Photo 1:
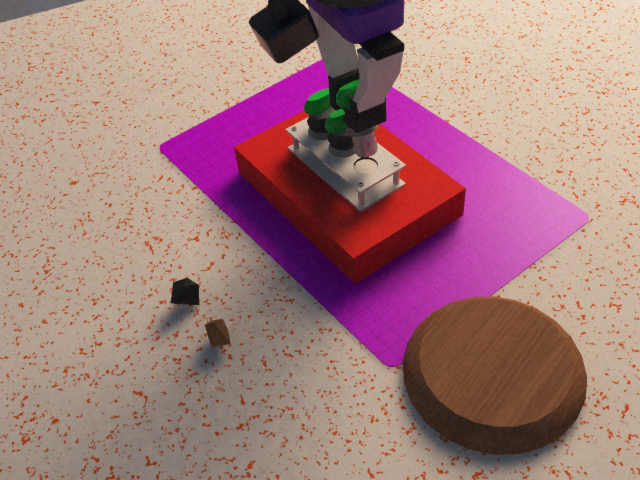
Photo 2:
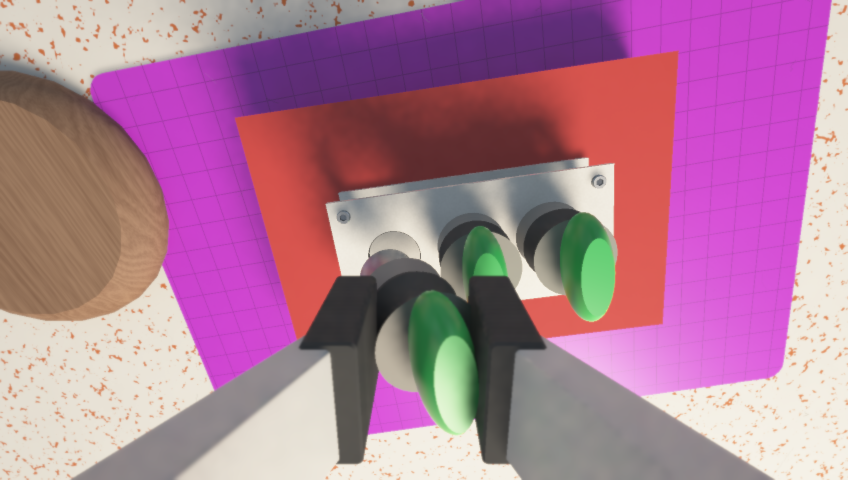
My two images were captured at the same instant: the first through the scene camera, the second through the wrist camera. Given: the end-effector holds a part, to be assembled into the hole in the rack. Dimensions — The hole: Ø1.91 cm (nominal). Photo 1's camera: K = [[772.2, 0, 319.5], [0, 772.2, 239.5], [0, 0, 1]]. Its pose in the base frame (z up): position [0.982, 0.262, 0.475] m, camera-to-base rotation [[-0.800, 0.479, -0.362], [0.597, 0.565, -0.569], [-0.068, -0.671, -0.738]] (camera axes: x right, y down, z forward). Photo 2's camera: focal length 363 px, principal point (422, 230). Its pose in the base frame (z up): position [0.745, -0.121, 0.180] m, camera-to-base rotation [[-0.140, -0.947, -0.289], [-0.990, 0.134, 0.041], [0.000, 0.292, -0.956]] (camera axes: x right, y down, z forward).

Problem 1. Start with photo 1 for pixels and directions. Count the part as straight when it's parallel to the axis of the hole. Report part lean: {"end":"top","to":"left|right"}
{"end":"top","to":"left"}
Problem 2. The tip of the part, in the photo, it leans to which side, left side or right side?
right
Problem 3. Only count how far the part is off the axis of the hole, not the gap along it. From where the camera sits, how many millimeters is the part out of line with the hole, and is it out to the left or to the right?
1.4 mm, to the right
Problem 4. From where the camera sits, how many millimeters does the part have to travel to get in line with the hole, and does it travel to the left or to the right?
1.4 mm, to the left
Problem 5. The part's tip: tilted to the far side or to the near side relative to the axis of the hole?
Near side
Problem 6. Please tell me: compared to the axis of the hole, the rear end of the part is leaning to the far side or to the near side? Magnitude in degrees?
16.3° to the far side
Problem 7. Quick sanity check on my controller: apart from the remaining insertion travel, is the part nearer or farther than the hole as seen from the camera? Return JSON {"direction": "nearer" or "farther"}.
{"direction": "nearer"}
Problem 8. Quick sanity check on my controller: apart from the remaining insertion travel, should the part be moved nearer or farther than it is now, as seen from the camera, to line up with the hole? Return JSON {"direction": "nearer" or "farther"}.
{"direction": "farther"}
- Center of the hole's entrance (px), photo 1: (365, 165)
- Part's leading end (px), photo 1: (367, 152)
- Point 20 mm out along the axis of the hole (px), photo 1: (365, 146)
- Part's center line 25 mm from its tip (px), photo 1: (360, 124)
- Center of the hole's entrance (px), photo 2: (394, 256)
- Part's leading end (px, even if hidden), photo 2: (386, 273)
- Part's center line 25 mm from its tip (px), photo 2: (407, 307)
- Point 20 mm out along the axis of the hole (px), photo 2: (389, 278)
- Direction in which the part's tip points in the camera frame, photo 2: [-0.32, -0.27, 0.91]
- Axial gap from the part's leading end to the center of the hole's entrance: 14.3 mm
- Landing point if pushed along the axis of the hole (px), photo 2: (389, 257)
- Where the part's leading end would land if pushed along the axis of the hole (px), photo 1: (367, 166)
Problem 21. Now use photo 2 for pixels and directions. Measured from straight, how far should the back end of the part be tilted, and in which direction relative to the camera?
5.1°, away from the camera
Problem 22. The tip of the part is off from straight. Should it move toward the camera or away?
toward
